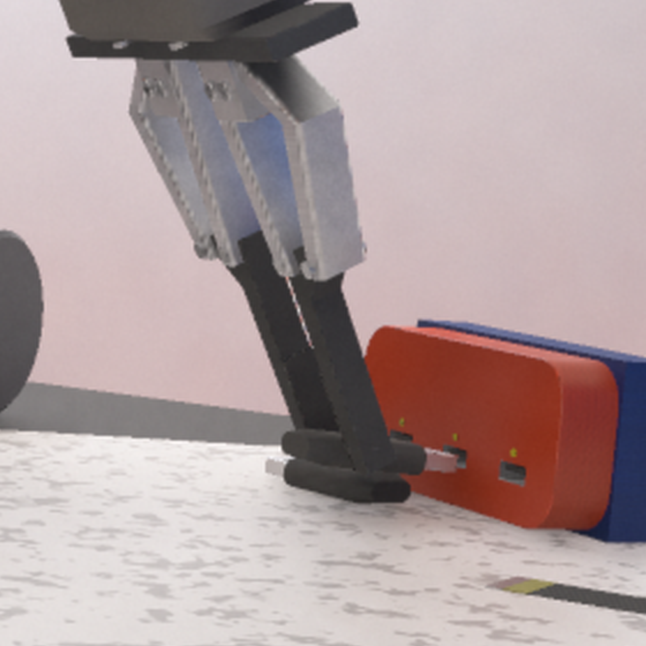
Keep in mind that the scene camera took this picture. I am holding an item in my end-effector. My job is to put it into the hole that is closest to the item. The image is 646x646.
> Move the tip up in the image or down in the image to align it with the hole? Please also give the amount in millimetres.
1.3 mm up
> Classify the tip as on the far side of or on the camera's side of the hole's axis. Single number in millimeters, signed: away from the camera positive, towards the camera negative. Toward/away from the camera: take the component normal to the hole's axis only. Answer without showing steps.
-1.2
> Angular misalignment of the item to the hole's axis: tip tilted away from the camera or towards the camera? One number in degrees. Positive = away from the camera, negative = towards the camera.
4
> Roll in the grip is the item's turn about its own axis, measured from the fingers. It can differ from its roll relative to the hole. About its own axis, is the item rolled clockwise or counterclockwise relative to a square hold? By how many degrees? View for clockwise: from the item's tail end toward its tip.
0 deg
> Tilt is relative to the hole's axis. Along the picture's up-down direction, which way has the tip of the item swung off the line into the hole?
Downward
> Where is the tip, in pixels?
(444, 461)
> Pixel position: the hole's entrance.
(454, 456)
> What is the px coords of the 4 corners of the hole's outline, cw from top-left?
(443, 443), (467, 450), (465, 469), (441, 462)
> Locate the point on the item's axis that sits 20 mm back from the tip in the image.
(382, 454)
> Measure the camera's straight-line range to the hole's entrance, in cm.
66.1 cm
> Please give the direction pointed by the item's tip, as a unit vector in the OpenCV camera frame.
[0.82, 0.10, 0.56]
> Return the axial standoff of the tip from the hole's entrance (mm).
3.8
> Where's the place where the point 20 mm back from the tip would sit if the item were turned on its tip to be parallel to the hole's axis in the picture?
(379, 459)
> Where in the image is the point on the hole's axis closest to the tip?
(442, 456)
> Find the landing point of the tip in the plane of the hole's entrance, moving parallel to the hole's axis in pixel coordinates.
(456, 461)
